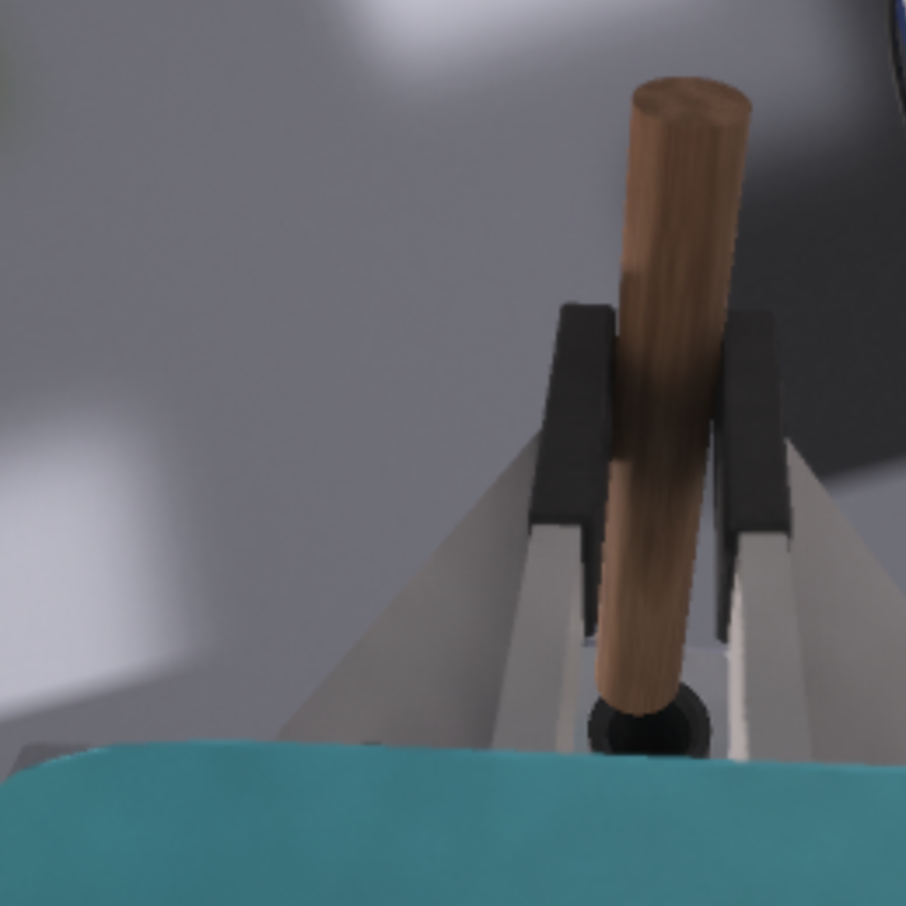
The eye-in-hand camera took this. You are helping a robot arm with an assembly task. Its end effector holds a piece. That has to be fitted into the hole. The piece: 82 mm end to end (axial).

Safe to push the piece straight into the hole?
No. Tilt the piece's back end 2.6° to the left, pivoting on its tip. Shift the piece 1.8 mm to the right and 1.1 mm away from the viewer. Then guide it straight in.

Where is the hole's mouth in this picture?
(649, 727)

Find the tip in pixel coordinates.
(637, 675)

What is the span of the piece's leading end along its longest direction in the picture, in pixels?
86

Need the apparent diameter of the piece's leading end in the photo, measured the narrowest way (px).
76

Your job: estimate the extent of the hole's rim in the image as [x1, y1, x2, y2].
[607, 690, 691, 767]

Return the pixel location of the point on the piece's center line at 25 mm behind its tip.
(650, 538)

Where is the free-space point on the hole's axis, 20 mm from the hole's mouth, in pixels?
(653, 626)

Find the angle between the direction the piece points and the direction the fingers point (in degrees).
96.0

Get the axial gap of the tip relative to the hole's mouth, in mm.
12.0

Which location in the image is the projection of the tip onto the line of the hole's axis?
(651, 668)

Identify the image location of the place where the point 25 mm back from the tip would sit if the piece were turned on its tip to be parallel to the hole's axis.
(641, 535)
